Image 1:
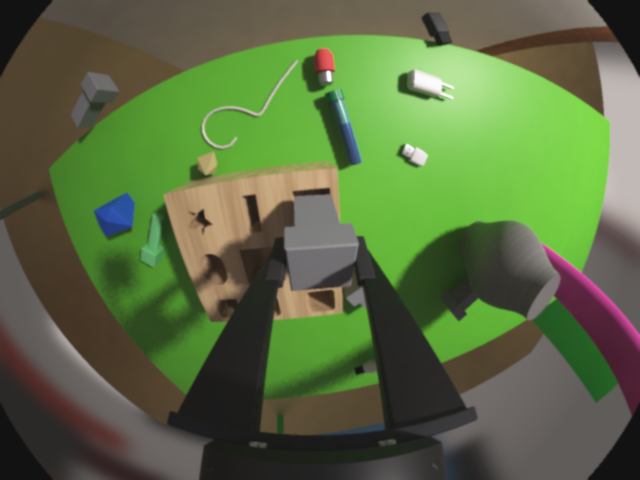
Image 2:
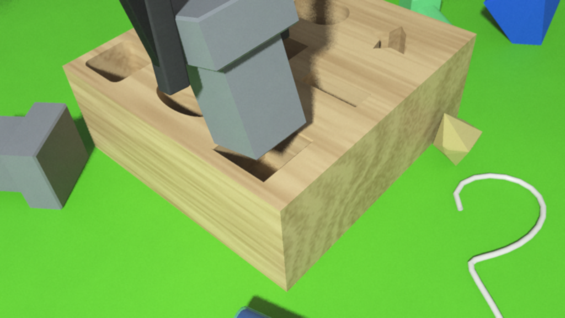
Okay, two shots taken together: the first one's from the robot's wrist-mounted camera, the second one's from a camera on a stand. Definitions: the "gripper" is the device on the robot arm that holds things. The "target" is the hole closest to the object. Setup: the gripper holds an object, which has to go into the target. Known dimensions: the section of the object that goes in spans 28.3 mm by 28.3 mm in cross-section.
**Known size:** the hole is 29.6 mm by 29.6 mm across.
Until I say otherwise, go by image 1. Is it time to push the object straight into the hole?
Not yet. Tilt the object's rear end 17° nearer to the camera, pivoting on its leading end. Roll it 3° anticlockwise, as seen from its rear end. Then slide it straight in.

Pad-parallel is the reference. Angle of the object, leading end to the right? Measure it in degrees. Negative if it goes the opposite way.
-6
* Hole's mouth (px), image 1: [312, 207]
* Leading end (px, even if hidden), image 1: [312, 209]
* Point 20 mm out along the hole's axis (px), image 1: [313, 215]
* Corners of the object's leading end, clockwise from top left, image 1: [295, 196], [329, 195], [328, 221], [297, 223]
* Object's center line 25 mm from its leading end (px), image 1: [315, 230]
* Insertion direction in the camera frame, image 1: [-0.09, -0.43, 0.90]
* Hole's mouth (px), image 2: [262, 144]
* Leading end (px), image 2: [260, 135]
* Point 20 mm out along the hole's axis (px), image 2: [258, 107]
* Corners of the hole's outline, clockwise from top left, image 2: [212, 148], [260, 112], [311, 140], [263, 180]
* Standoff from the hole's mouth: 5 mm
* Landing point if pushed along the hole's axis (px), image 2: [261, 144]
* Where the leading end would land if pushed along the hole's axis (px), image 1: [312, 207]
